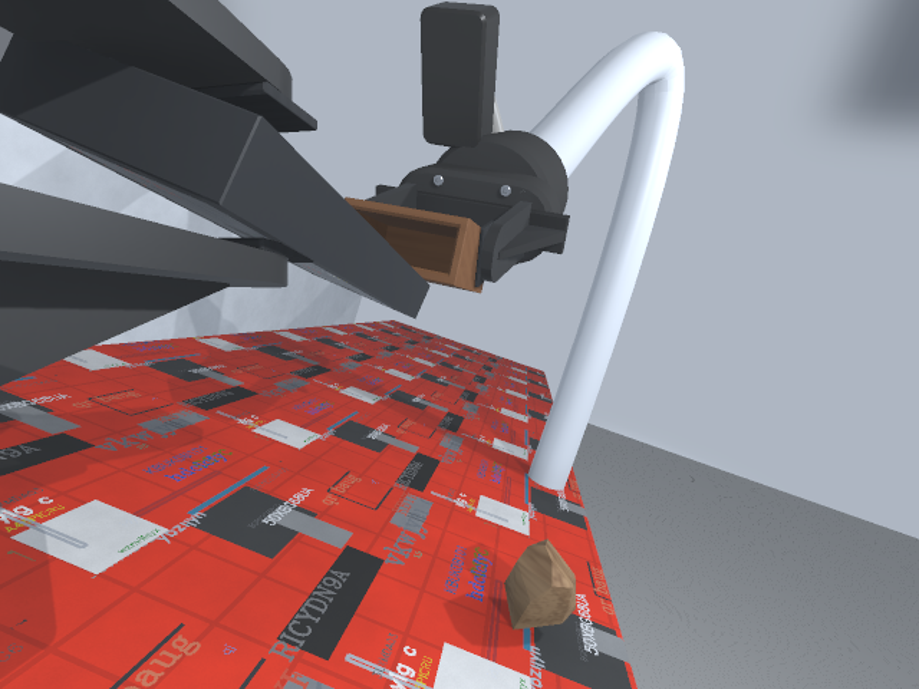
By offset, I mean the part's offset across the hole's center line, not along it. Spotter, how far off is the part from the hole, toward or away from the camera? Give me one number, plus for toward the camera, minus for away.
+5.4 mm
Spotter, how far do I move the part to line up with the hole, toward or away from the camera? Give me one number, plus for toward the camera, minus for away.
-5.4 mm
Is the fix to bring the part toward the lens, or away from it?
Away from the lens, 5.4 mm.
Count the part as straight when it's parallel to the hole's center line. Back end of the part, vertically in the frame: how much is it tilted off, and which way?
9°, up
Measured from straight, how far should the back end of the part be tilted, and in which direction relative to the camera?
6°, away from the camera
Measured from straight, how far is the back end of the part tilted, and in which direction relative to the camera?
6°, toward the camera
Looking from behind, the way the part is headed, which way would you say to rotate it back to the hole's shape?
Counterclockwise.
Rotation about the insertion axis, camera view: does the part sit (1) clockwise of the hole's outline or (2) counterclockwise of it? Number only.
1
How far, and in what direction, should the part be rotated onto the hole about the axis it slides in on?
10 degrees counterclockwise
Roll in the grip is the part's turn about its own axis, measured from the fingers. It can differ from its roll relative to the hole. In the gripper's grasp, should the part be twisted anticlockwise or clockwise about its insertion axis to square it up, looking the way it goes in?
Anticlockwise
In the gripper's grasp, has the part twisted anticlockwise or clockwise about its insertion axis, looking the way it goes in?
Clockwise
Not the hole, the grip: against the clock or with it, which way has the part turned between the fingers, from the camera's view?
with
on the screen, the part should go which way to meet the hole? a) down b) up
b
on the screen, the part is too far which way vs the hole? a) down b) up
a
